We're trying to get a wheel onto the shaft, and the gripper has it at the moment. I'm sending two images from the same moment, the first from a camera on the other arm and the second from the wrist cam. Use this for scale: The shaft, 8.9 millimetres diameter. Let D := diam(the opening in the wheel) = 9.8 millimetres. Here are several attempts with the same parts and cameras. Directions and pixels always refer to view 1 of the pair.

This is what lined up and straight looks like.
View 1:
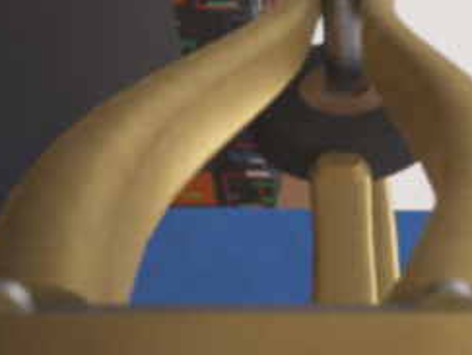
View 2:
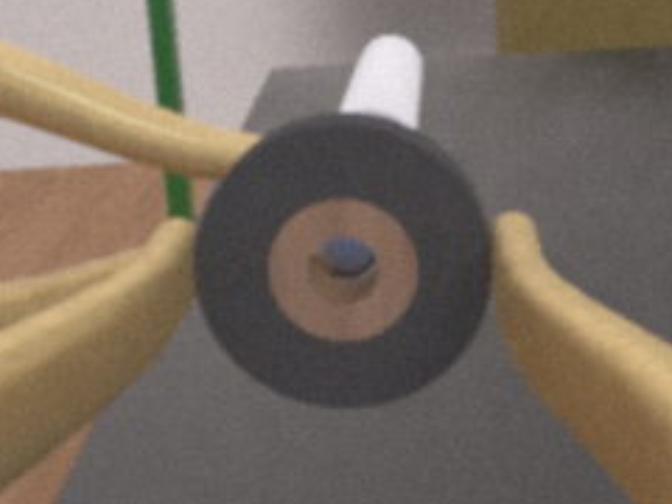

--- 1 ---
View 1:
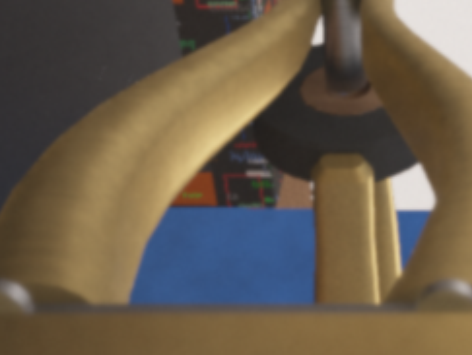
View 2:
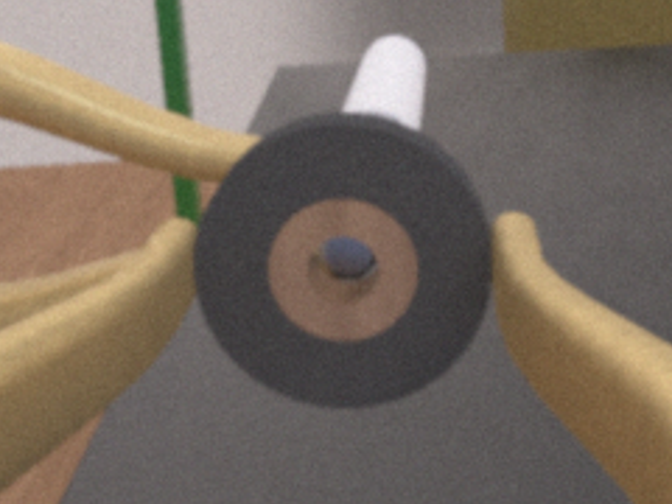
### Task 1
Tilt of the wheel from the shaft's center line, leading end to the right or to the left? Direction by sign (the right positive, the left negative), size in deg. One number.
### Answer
0

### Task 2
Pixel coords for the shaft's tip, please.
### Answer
(345, 85)

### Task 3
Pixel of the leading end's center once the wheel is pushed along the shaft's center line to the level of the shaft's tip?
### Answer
(347, 85)

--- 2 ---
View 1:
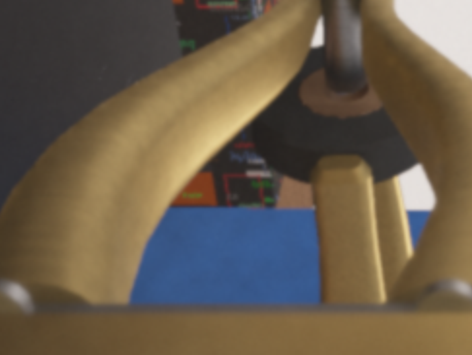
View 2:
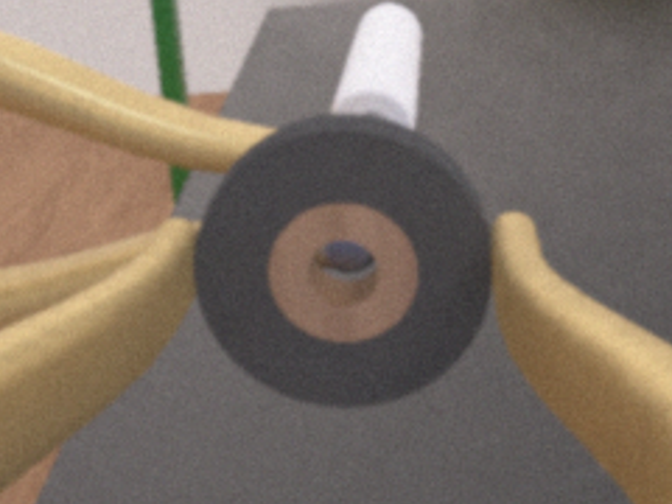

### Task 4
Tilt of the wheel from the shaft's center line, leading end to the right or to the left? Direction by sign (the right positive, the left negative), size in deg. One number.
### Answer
0

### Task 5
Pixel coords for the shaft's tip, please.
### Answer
(345, 85)

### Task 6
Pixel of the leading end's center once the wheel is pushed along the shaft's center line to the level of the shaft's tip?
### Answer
(346, 85)

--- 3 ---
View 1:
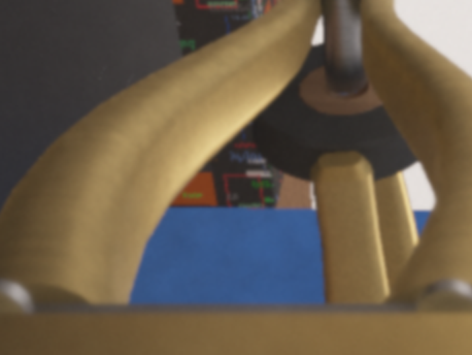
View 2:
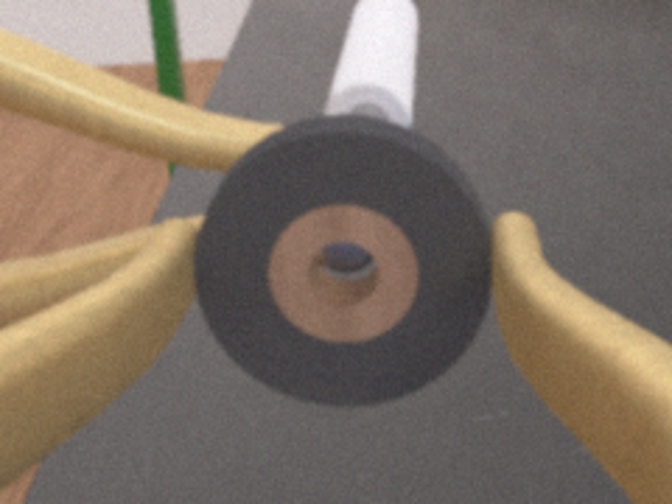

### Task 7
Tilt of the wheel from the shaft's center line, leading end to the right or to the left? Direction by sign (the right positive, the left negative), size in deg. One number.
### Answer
0

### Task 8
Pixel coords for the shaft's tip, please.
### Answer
(345, 85)

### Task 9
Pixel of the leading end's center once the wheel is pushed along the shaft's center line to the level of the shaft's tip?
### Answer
(346, 84)
